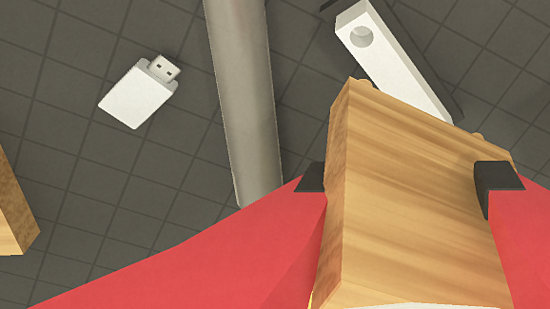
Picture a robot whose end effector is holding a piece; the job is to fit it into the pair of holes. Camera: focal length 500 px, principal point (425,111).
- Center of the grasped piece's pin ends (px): (421,113)
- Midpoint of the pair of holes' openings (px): (400,88)
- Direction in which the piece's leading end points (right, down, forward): [-0.11, -0.54, 0.83]
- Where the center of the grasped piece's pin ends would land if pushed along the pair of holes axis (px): (420,108)

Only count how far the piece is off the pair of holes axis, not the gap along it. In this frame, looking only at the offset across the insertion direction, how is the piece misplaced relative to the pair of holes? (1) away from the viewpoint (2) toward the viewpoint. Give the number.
1

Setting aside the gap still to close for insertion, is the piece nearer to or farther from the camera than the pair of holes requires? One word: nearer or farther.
farther

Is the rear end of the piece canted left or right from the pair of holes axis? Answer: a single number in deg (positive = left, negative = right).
+1

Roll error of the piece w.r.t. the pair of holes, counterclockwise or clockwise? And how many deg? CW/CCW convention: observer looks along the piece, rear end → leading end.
Counterclockwise, 26°

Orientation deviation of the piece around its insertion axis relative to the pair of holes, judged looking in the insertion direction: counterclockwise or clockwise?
counterclockwise

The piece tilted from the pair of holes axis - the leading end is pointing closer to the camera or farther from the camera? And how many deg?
Closer, 1°

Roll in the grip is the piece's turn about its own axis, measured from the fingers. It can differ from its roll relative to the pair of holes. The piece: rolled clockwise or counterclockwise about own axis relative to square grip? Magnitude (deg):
Clockwise, 32°
